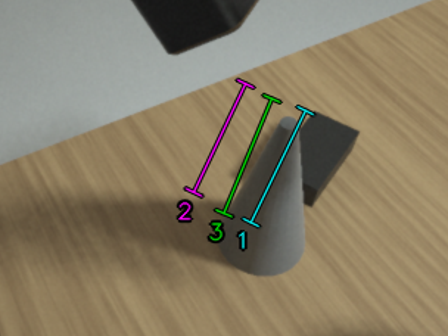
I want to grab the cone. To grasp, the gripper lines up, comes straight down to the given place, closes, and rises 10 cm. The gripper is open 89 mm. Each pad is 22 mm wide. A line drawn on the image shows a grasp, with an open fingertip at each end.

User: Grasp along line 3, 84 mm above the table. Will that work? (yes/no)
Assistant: no
